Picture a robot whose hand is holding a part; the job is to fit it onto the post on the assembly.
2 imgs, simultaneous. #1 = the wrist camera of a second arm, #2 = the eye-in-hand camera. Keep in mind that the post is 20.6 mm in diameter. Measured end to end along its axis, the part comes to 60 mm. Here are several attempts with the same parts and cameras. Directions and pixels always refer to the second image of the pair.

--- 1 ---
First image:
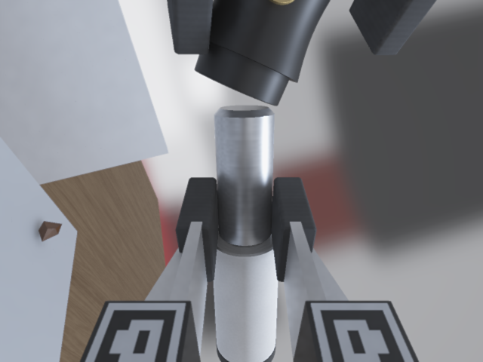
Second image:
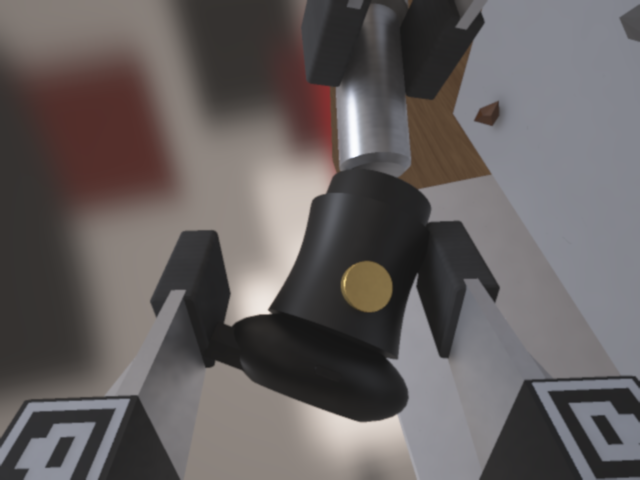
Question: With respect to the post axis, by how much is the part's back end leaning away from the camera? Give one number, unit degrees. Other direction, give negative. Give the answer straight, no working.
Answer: -10
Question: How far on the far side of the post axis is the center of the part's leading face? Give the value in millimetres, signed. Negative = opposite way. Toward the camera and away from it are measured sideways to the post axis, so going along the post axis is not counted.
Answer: 4
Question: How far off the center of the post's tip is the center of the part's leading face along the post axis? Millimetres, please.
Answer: 6 mm

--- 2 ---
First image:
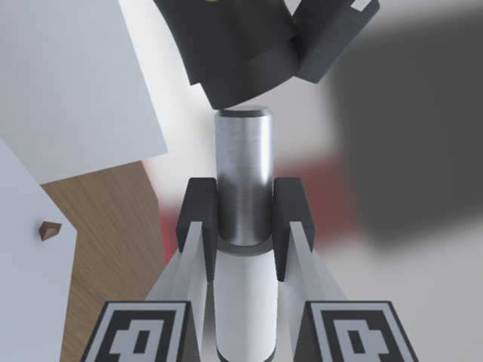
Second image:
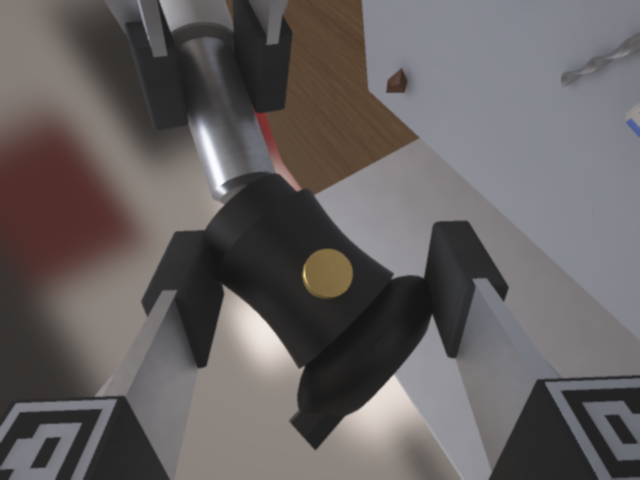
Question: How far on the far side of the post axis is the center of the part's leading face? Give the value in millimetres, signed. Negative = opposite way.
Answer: -4
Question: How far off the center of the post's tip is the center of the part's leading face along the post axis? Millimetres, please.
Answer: 6 mm

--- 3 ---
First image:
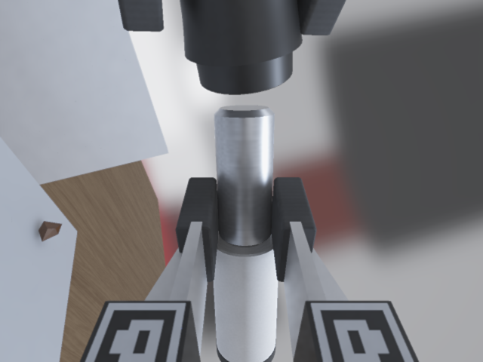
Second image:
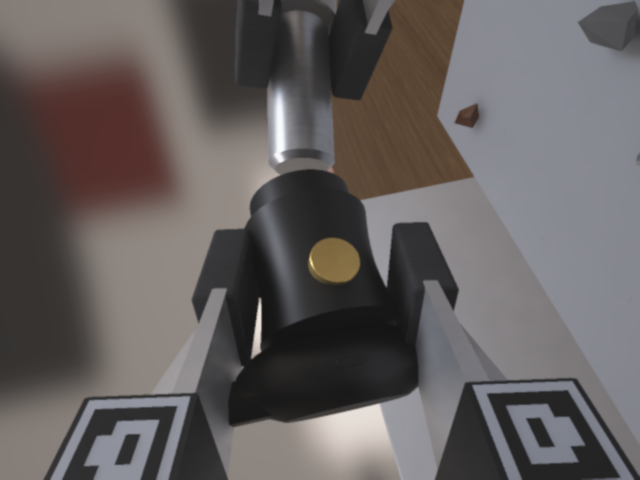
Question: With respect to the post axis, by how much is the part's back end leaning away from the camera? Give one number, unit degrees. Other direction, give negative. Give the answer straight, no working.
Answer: -18
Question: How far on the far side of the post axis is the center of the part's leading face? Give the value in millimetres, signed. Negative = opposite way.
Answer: 2
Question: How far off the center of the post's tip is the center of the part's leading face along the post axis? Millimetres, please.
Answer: 10 mm

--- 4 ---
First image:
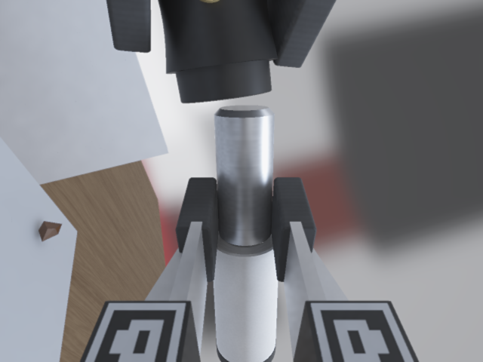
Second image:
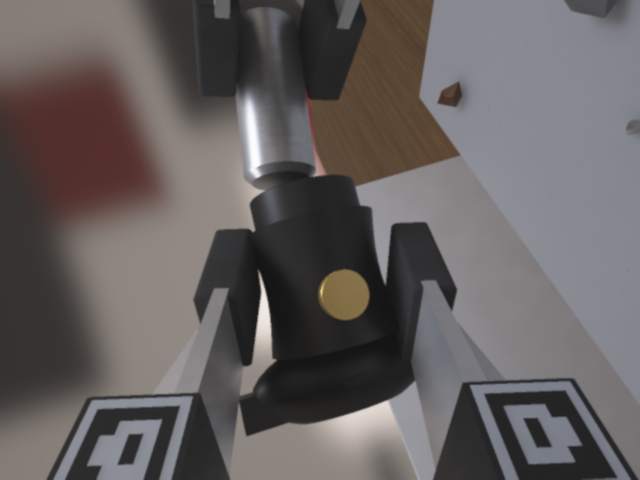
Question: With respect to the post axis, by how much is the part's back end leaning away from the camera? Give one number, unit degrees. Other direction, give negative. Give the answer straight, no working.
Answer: 2
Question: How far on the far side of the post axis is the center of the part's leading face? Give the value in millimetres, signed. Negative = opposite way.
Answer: 3
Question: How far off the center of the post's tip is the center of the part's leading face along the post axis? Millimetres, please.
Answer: 4 mm

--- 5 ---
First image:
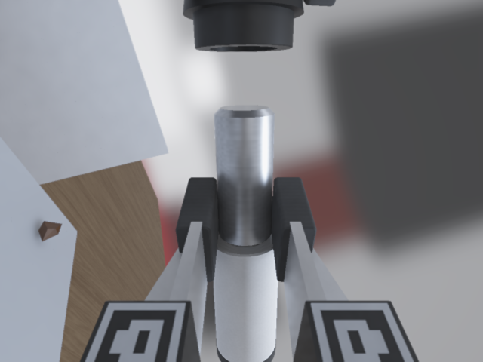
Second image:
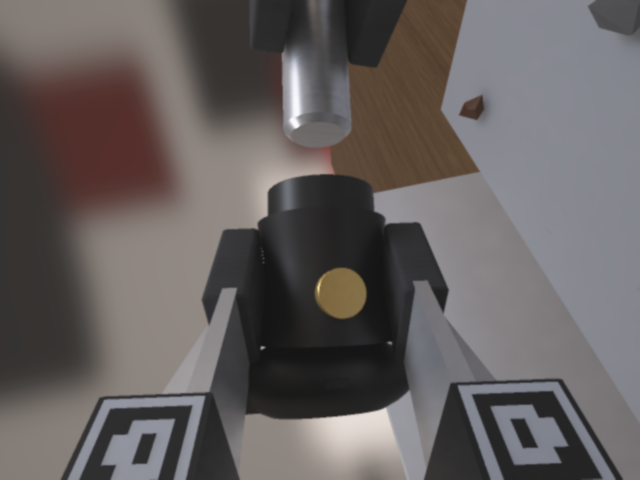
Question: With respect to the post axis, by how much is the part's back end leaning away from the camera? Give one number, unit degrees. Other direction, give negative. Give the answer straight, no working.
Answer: 0
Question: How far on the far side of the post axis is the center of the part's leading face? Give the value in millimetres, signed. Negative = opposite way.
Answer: 0
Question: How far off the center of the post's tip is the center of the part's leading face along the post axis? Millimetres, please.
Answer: 18 mm
